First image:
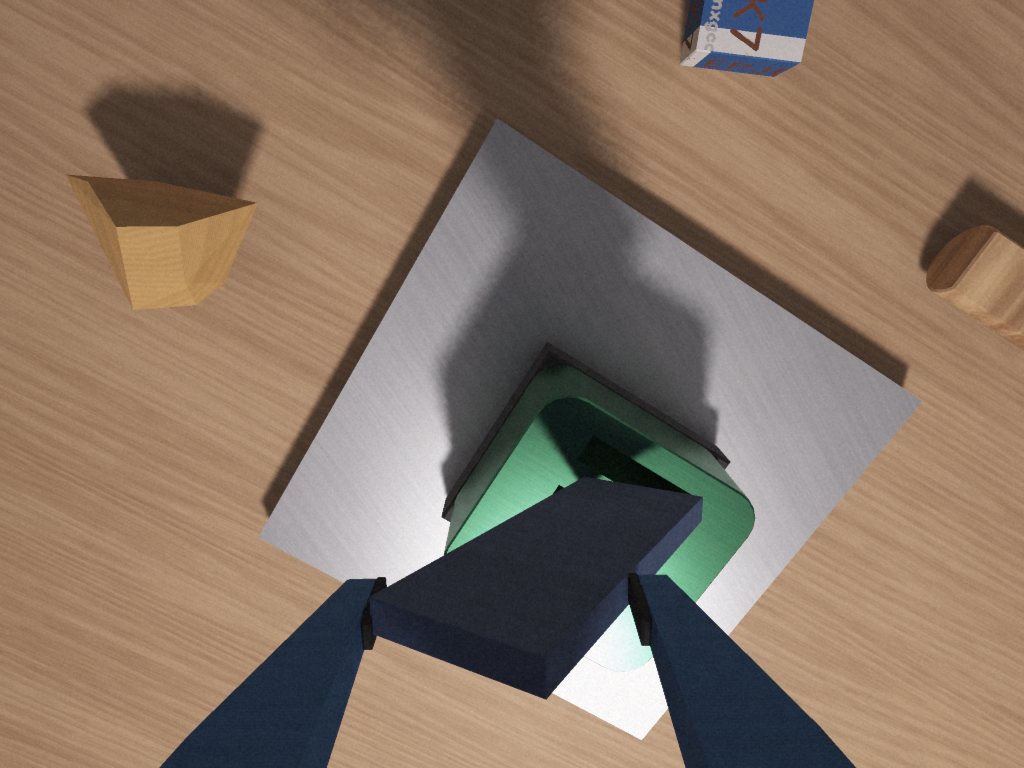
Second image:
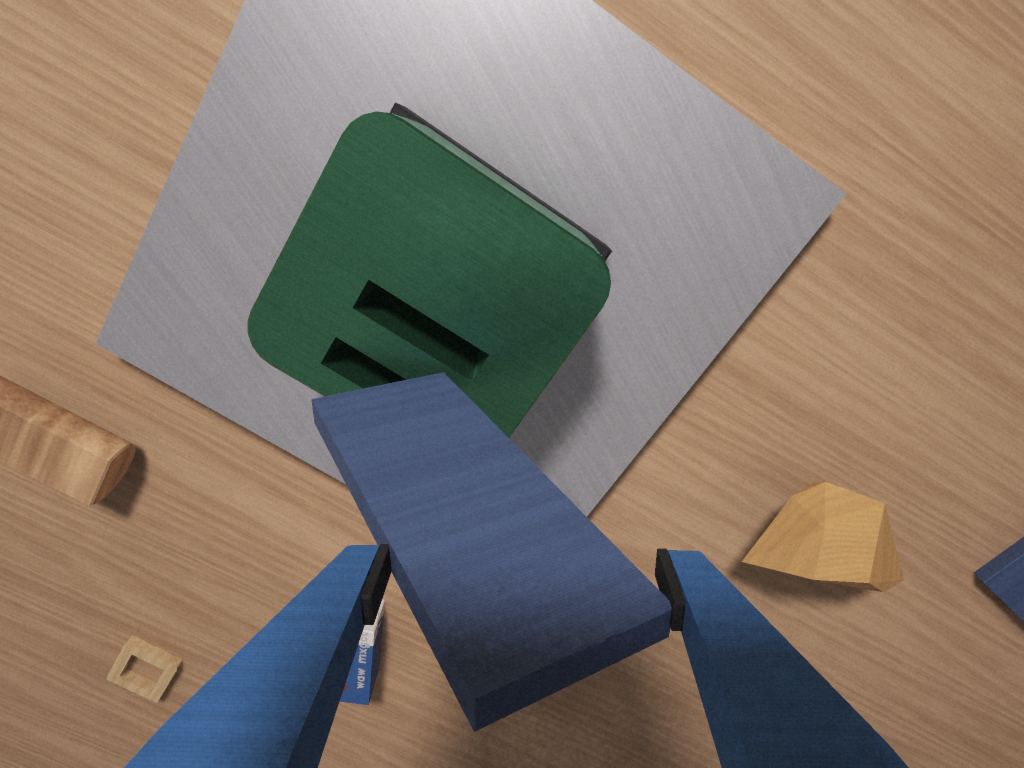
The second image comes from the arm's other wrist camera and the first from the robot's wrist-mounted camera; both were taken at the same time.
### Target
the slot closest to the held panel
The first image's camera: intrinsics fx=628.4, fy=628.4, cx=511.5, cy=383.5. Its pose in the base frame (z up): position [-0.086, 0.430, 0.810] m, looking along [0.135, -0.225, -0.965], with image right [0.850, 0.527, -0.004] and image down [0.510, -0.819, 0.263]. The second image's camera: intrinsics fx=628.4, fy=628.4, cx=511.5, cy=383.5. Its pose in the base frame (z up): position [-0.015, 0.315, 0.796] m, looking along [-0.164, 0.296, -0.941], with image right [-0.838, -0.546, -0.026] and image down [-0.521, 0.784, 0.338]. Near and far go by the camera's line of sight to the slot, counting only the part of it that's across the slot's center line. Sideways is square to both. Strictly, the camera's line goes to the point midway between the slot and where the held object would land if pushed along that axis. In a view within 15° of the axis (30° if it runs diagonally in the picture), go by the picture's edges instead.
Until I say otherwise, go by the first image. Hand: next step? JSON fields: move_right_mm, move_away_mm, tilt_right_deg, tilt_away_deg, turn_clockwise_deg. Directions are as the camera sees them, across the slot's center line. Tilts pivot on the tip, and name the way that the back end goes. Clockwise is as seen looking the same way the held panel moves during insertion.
{"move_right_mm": 1.1, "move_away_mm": -0.7, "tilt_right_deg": 24, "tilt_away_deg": 21, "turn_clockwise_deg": 33}
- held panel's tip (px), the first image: [640, 497]
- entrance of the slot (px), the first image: [636, 478]
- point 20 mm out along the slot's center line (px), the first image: [650, 508]
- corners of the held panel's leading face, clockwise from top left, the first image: [584, 476], [703, 496], [701, 520], [583, 498]
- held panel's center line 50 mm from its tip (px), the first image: [561, 558]
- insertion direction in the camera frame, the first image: [0.00, -0.26, 0.96]
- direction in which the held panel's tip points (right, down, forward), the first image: [0.51, -0.11, 0.85]
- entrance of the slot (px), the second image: [387, 385]
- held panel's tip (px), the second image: [381, 396]
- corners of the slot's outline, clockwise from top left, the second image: [335, 336], [453, 408], [437, 432], [320, 363]
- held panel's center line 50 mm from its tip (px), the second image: [464, 507]
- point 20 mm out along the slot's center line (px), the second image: [370, 414]
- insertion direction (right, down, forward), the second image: [0.03, -0.34, 0.94]
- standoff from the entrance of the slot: 10.8 mm
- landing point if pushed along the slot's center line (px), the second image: [390, 382]
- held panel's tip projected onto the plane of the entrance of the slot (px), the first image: [633, 481]
